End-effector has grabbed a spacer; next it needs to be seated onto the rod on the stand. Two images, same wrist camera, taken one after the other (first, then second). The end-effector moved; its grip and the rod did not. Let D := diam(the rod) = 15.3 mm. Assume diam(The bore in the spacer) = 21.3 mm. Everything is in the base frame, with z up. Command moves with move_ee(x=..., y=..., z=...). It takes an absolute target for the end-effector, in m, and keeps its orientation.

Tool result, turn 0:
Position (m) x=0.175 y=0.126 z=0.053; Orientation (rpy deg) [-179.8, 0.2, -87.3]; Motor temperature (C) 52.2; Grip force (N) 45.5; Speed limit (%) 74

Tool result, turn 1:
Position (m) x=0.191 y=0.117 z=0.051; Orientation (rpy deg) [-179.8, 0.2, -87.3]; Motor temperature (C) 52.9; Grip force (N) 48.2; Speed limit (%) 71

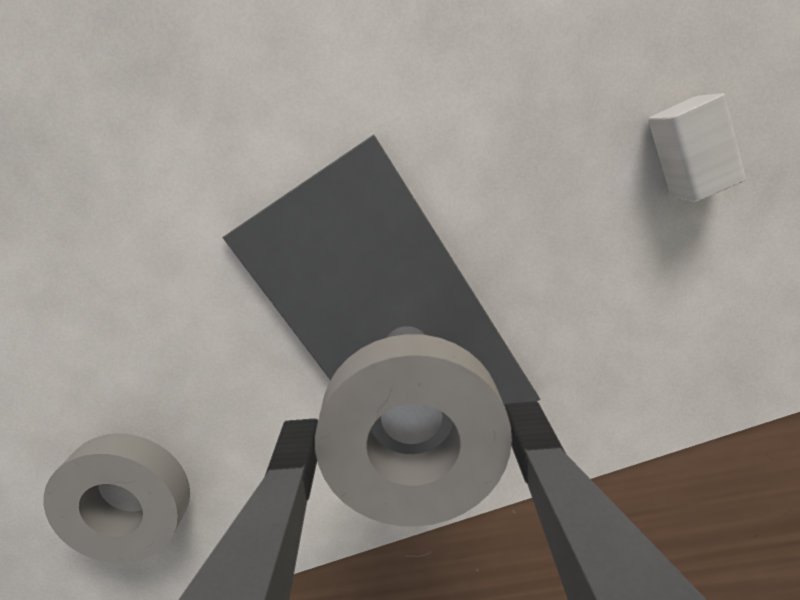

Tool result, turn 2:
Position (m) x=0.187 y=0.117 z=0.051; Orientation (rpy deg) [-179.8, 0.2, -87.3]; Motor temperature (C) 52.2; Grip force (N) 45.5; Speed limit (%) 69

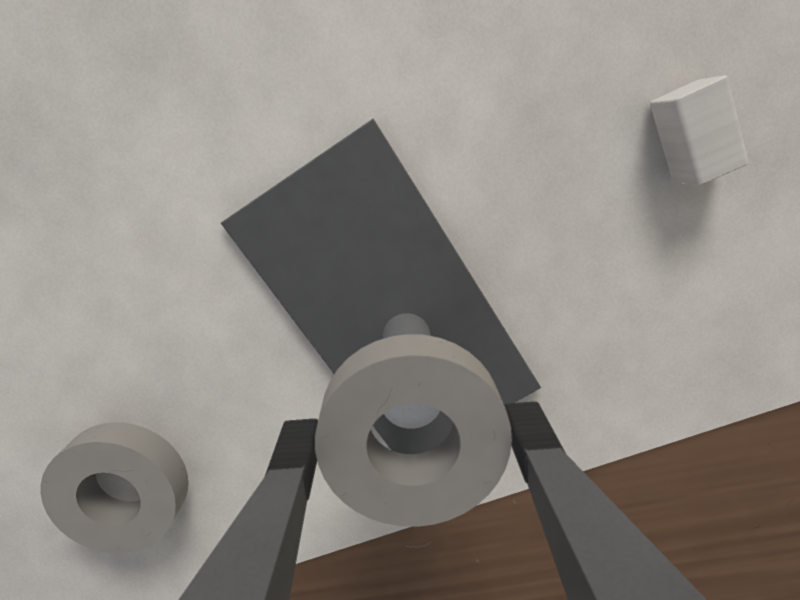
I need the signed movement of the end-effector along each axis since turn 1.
x=-0.004 y=0.000 z=0.000
